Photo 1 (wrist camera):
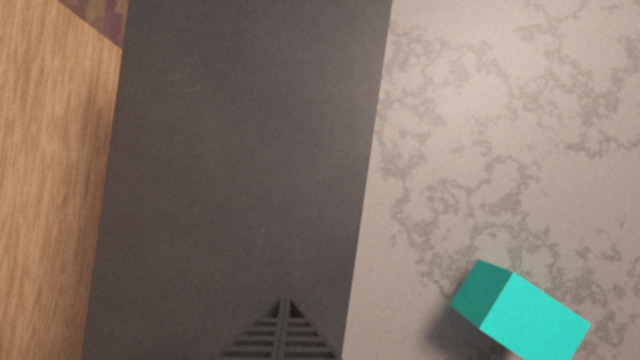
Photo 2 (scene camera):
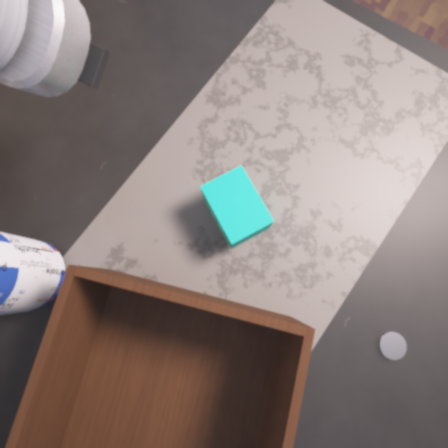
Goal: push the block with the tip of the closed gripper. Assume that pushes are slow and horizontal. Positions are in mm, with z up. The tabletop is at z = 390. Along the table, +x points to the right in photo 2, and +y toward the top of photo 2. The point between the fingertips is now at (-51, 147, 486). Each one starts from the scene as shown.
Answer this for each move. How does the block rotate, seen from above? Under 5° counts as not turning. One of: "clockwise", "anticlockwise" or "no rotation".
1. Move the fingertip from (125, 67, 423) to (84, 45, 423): clockwise
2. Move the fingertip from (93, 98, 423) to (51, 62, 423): anticlockwise
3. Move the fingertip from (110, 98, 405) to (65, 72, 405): anticlockwise
